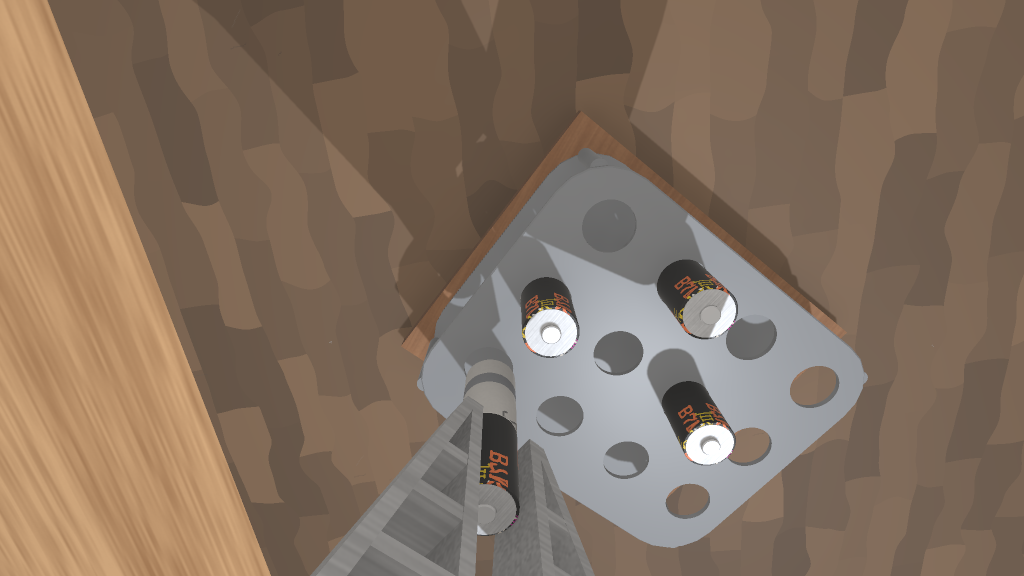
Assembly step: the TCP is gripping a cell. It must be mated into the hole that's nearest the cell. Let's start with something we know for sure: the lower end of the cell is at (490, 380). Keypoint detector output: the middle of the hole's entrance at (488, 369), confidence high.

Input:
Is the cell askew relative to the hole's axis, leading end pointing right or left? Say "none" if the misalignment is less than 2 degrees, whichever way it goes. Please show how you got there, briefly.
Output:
Leading end at (490, 380)
50 mm back along its center line: (484, 510)
If it were straight, that would be at (481, 509)
The difference has a component of 3.4 px right
At about 4.98 px/mm, that's 3.4 / 4.98 = 0.7 mm
Its rear end leans asin(0.7 / 50) = 1° that way, so its leading end points left
Answer: none

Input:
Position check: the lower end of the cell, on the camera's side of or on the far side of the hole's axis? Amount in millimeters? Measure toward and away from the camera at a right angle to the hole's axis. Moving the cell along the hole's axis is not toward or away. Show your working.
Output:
Leading end at (490, 380), hole at (488, 369)
Gap along the axis ≈ 5.6 mm
Pushed straight in, it lands at (491, 371)
Its miss has a component of 1.7 px away from the camera
Scale that way ≈ 2.94 px/mm
Offset = 1.7 / 2.94 = 0.6 mm
Answer: 0.6 mm to the far side

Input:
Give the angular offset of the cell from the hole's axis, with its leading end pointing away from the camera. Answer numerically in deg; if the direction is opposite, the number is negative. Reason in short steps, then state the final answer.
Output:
Leading end at (490, 380)
50 mm back along its center line: (484, 510)
If it were straight, that would be at (481, 509)
The difference has a component of 0.9 px away from the camera
At about 3.92 px/mm, that's 0.9 / 3.92 = 0.2 mm
Its rear end leans asin(0.2 / 50) = 0° that way
Answer: 0

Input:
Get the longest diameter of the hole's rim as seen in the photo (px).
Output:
49

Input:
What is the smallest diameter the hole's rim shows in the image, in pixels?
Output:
43

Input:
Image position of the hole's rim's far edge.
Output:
(486, 390)

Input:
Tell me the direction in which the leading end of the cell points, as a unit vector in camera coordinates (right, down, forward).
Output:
[-0.01, -0.36, 0.93]

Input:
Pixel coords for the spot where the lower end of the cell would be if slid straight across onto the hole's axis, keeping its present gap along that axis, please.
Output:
(487, 378)

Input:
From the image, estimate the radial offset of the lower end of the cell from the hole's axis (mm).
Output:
1.0
